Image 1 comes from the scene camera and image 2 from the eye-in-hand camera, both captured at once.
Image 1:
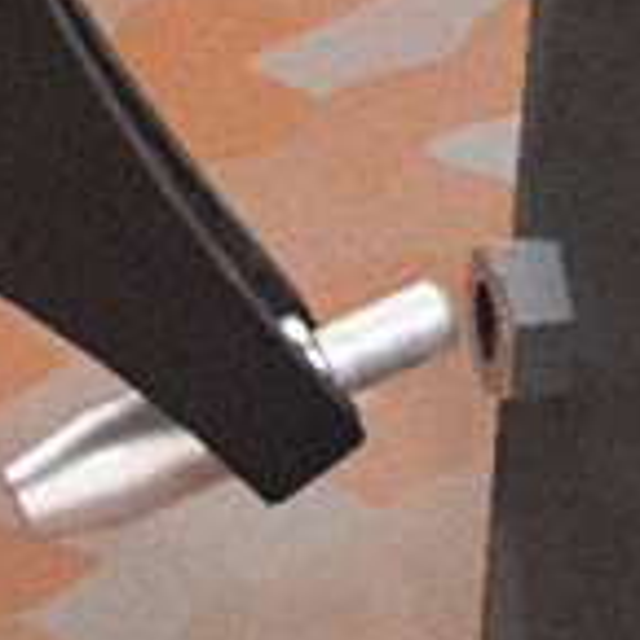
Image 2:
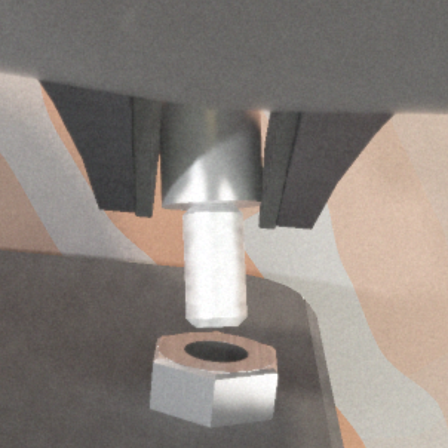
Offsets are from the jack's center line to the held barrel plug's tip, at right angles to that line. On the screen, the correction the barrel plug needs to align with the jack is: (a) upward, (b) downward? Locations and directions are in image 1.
(b) downward

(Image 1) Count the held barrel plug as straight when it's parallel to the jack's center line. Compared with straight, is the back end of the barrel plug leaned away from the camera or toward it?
Away from the camera

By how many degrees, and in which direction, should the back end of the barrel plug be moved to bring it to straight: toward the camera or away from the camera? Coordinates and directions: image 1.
4°, toward the camera

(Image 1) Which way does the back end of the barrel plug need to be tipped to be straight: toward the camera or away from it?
The back end needs to be tipped toward the camera.

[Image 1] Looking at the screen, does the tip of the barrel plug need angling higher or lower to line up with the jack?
Lower

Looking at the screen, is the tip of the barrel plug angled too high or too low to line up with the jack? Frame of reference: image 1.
Too high

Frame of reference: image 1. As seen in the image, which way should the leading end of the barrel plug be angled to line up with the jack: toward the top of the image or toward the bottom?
bottom

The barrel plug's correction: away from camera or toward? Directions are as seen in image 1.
Away from the camera.

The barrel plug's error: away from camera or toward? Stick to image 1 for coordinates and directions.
Toward the camera.
